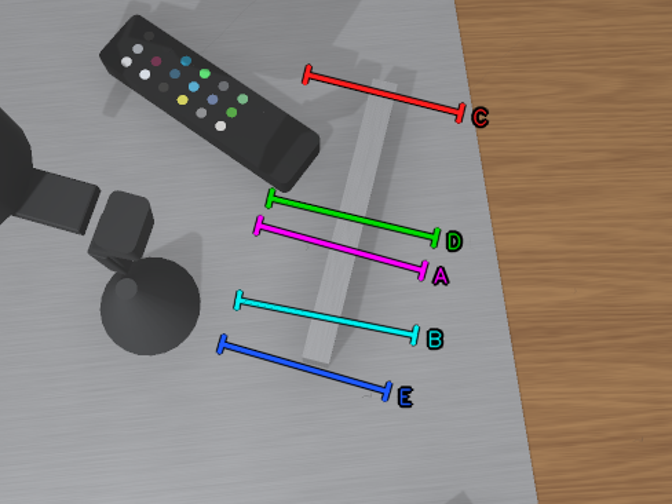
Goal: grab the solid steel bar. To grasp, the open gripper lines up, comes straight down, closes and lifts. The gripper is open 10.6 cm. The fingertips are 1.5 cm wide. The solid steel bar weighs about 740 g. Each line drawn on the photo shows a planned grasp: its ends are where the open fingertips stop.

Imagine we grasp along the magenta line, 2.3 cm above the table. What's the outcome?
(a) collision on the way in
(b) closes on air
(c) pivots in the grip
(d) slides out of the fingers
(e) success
e
